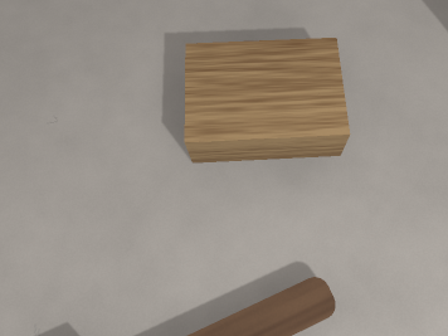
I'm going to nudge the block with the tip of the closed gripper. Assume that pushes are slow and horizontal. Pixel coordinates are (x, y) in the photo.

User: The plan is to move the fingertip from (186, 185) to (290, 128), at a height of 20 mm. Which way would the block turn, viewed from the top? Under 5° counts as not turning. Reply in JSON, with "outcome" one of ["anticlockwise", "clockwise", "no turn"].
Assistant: {"outcome": "anticlockwise"}
